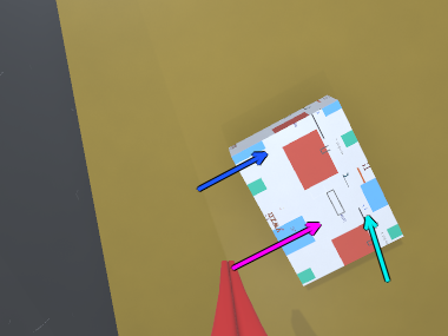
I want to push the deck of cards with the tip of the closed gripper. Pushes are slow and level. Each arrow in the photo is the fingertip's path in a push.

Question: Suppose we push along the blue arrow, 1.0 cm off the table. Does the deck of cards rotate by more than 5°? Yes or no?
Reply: Yes

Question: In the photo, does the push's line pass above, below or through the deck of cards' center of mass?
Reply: Above it

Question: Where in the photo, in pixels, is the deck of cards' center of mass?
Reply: (315, 191)
